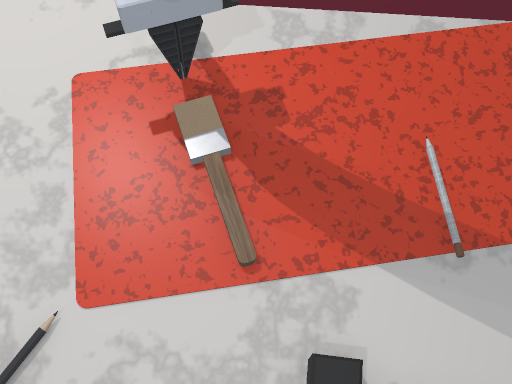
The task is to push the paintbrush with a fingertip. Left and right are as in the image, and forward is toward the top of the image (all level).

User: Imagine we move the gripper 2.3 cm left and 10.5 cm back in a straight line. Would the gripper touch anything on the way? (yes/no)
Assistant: yes
